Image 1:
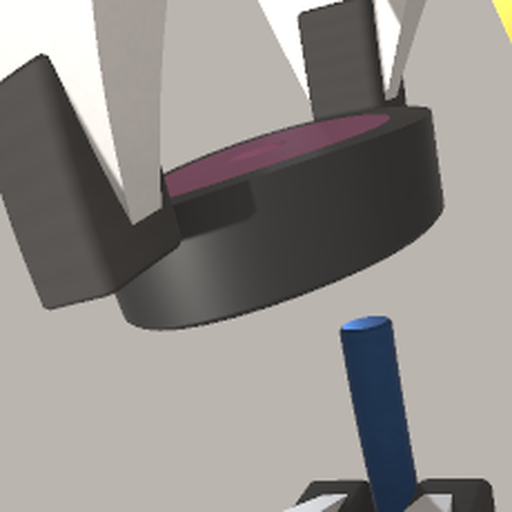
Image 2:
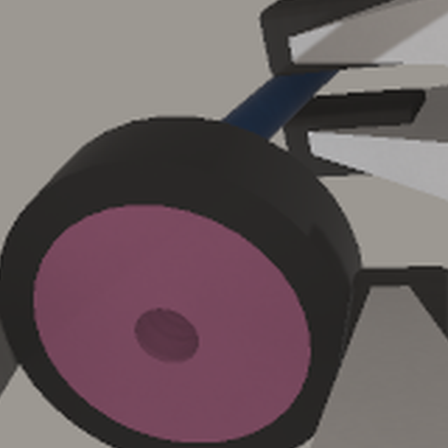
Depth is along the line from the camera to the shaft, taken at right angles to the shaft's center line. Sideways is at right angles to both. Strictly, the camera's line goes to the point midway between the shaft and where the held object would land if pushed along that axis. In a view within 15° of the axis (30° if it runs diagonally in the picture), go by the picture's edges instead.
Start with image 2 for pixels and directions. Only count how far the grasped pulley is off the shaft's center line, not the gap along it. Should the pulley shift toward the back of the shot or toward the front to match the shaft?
Toward the front

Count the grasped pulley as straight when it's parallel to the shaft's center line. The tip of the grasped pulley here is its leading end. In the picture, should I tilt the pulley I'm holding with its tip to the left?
No

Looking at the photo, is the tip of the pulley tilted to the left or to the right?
To the left.

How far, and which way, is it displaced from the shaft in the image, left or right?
8.0 mm right

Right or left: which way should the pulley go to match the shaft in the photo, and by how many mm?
Left, 8.0 mm

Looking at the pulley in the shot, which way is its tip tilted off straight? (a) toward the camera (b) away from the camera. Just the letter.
b
